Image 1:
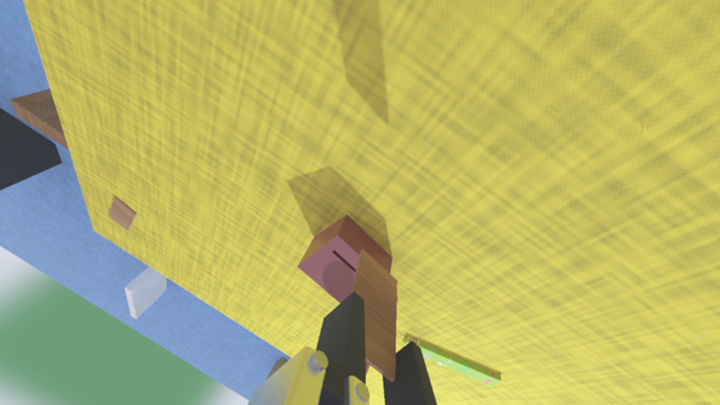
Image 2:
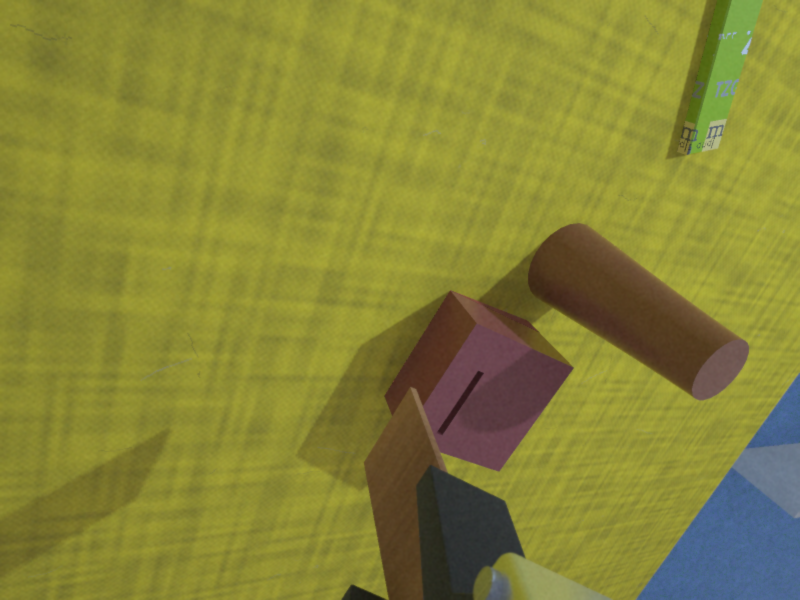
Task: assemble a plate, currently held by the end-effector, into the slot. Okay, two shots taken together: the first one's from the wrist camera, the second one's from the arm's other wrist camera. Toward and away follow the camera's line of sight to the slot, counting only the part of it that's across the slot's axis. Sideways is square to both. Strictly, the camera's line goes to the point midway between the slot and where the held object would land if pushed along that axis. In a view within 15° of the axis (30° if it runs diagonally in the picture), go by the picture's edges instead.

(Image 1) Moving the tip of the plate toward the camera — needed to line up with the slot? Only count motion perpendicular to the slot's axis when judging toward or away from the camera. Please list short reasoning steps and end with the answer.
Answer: Image 1: tip at [379, 265], slot at [347, 263]
Image 2: tip at [389, 426], slot at [459, 403]
Let g be the gap along the axis, d the offset away from image 1's camera, and s the offset to the right in image 1
s ≈ 20.4 mm
In image 1 it looks -5.2 mm out along the axis: 0.67 g + 0.74 d - 0.05 s = -5.2
In image 2 it looks -21.9 mm across the axis (right is positive): 0.9 d + 0.44 s = -21.9
Solving: g = 31.7 mm, d = -34.3 mm
Answer: No
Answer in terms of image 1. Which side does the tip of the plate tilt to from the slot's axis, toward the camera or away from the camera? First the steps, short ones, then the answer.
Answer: If it were straight, the plate would be seen about 41° from end-on
It's seen about 37° from end-on
Its rear end leans 41 - 37 = 4° toward the camera, so its tip points away from the camera
Answer: Away
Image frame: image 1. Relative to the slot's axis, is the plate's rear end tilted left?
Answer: No
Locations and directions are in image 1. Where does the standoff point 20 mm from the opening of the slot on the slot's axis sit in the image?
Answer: [340, 282]
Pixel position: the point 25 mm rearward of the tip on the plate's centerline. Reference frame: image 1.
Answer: [375, 295]
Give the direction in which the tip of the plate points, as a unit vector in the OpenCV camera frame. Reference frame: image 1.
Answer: [0.13, -0.42, 0.90]
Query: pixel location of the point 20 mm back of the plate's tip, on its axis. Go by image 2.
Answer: [400, 469]
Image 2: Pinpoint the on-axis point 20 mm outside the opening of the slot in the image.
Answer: [479, 436]
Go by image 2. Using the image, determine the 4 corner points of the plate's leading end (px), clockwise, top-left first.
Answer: [410, 386], [416, 388], [369, 464], [363, 462]
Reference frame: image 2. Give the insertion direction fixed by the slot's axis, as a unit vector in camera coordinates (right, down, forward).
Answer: [-0.24, -0.41, 0.88]
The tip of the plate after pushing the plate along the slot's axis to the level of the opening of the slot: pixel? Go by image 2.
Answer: [368, 371]
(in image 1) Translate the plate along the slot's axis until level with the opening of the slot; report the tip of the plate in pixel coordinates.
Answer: [385, 235]
